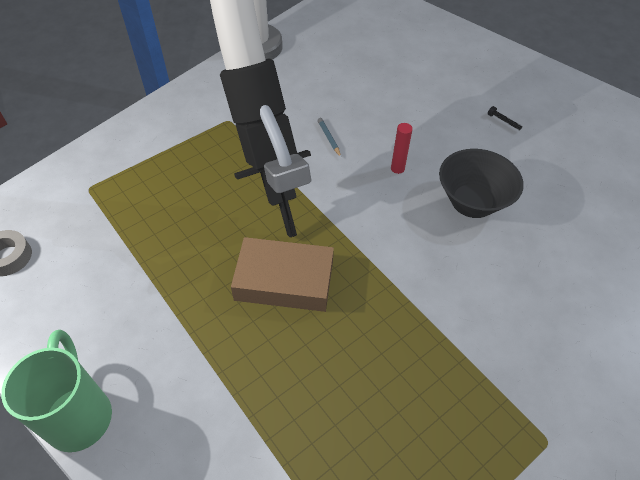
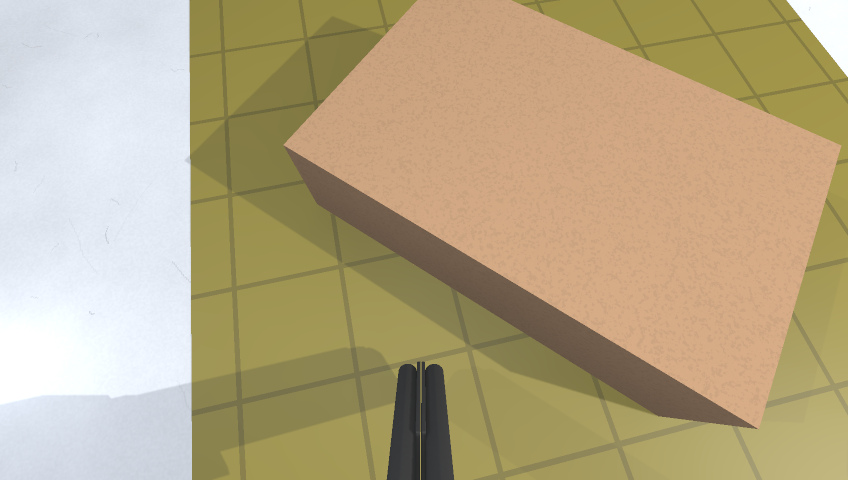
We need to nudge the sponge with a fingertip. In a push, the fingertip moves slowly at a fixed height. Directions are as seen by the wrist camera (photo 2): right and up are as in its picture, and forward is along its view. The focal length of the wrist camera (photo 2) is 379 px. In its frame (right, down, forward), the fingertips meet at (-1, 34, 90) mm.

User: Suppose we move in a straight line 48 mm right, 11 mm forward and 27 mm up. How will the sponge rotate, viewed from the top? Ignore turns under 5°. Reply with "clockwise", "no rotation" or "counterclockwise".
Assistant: counterclockwise
